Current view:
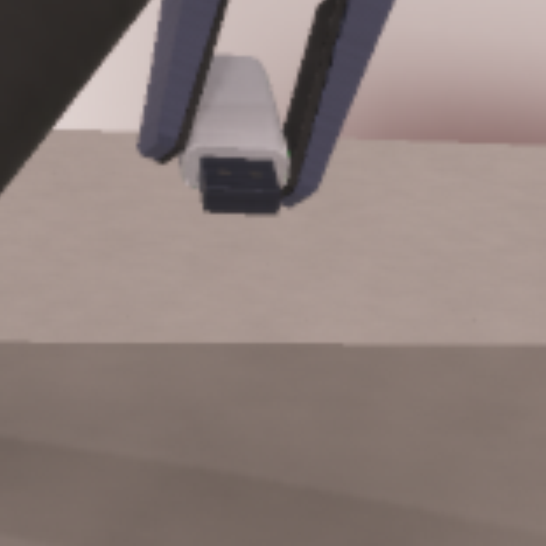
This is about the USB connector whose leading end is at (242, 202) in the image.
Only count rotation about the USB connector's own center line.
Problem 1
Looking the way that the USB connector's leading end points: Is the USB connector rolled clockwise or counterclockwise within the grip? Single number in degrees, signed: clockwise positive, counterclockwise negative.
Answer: +17.4
